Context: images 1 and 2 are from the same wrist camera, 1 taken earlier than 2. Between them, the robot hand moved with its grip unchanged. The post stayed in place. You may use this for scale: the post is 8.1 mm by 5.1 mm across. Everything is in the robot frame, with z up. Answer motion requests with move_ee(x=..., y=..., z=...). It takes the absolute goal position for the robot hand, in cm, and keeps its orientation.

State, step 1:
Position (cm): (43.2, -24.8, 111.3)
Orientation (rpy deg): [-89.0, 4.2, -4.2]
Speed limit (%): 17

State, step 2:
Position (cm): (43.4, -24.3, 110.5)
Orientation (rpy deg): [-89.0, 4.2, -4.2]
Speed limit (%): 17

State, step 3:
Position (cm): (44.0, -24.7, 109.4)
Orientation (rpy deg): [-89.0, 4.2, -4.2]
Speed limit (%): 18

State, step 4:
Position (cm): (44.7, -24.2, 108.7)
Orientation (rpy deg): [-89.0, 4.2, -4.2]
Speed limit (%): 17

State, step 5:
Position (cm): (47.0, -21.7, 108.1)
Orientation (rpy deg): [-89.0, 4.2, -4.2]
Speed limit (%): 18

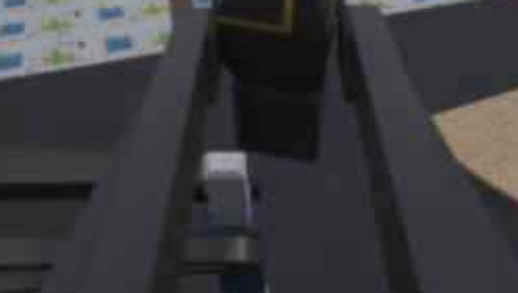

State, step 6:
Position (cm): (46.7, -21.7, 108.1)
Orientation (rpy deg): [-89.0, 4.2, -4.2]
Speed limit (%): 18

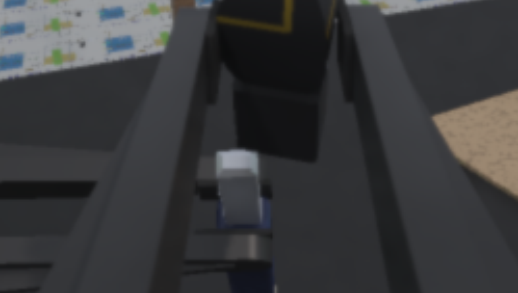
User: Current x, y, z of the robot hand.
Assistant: (46.7, -21.7, 108.1)
